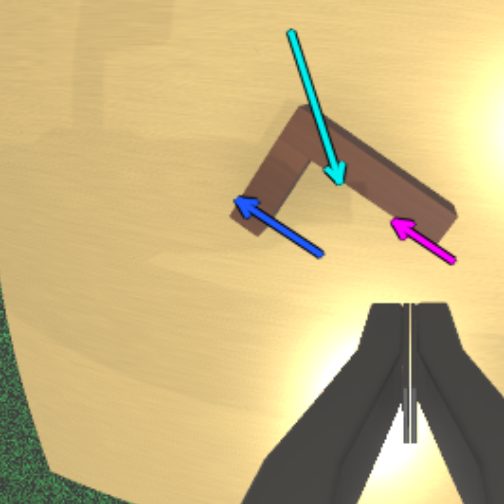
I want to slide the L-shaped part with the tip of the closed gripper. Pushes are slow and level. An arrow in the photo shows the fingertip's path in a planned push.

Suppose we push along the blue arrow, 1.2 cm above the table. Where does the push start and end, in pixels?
From [320, 254] to [239, 200]

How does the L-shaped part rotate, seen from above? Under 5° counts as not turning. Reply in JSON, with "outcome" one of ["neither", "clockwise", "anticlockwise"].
{"outcome": "clockwise"}
